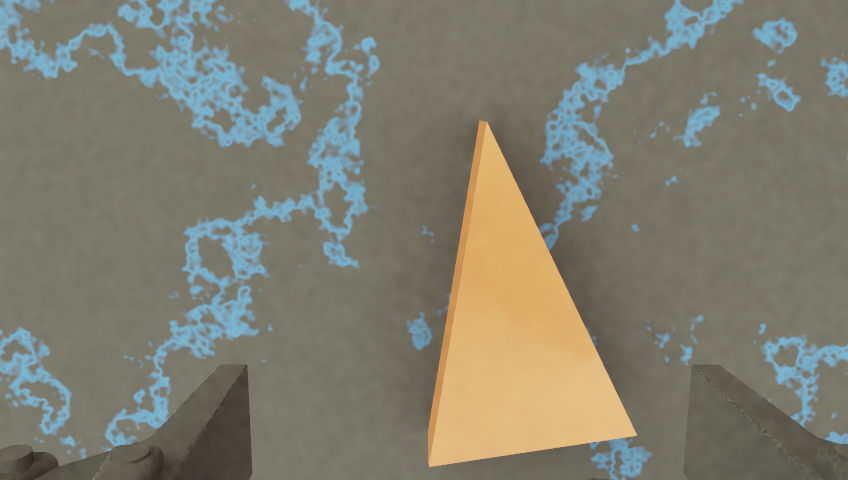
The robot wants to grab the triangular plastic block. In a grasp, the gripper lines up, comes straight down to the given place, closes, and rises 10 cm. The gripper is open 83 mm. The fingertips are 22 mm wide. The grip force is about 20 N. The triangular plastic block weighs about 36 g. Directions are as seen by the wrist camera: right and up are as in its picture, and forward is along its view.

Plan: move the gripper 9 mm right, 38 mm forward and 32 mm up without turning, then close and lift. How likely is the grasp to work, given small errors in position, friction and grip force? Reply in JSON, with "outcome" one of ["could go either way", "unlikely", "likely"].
{"outcome": "likely"}

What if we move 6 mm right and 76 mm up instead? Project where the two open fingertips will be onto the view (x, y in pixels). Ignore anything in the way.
[281, 19] and [718, 21]

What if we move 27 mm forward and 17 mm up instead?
[280, 312] and [642, 313]

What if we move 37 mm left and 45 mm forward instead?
[149, 374] and [474, 374]

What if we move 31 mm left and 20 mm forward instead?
[129, 396] and [509, 396]

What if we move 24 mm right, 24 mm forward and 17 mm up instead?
[382, 316] and [752, 317]

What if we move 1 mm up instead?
[250, 415] and [687, 415]
